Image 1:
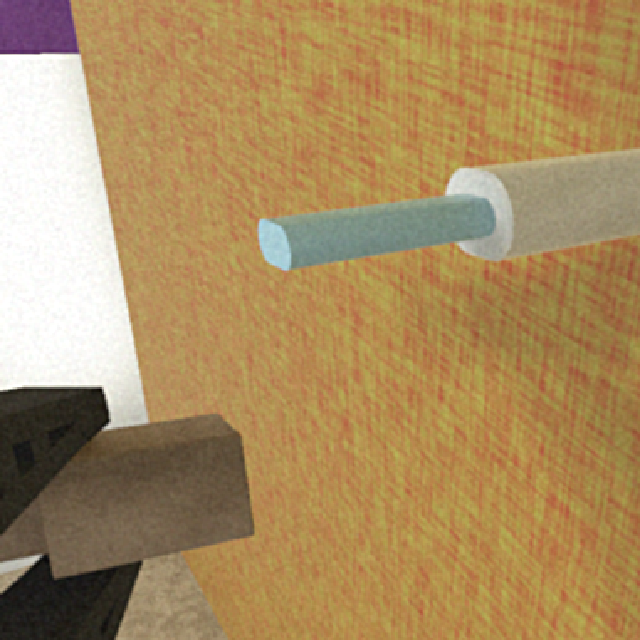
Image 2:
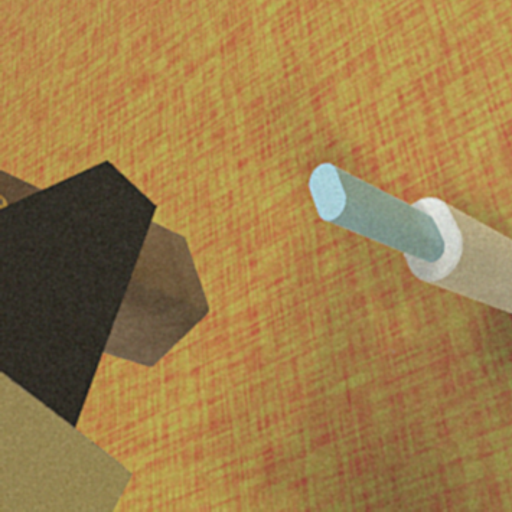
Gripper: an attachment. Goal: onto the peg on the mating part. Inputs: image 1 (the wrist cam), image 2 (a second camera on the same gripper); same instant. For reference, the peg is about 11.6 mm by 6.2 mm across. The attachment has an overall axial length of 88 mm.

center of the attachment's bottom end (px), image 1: [236, 470]
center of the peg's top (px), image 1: [273, 244]
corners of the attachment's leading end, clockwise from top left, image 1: [218, 411], [241, 432], [256, 537], [231, 502]
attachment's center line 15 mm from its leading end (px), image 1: [113, 492]
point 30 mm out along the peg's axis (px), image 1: [24, 281]
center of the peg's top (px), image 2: [327, 191]
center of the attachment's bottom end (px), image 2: [169, 299]
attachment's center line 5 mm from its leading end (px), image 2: [144, 289]
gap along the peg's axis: 12 mm
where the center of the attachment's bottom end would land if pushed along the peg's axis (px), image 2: [225, 311]
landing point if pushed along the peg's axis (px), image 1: [320, 445]
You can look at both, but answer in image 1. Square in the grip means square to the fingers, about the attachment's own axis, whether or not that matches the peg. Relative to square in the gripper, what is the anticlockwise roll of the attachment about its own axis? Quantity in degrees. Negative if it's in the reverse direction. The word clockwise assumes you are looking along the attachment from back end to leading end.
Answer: +13
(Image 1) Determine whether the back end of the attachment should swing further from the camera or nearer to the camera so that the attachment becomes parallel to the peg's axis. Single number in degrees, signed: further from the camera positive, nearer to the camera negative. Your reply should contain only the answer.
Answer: -6
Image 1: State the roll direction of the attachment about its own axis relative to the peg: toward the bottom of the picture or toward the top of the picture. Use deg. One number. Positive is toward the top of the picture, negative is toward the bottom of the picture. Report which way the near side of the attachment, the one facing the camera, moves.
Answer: +12
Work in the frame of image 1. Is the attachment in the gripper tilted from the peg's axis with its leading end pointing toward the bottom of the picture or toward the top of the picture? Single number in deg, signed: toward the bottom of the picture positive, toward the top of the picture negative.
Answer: +6
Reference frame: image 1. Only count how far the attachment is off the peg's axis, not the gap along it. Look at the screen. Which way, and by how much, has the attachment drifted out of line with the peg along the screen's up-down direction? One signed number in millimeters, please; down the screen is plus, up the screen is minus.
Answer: +29 mm
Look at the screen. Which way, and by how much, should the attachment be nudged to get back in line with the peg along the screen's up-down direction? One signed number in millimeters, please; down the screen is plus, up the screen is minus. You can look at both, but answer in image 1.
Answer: -29 mm
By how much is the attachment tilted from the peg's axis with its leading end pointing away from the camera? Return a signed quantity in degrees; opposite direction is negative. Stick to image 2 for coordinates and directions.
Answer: -3
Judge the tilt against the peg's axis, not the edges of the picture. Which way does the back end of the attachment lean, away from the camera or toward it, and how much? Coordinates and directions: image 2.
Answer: Away from the camera, 3 degrees.
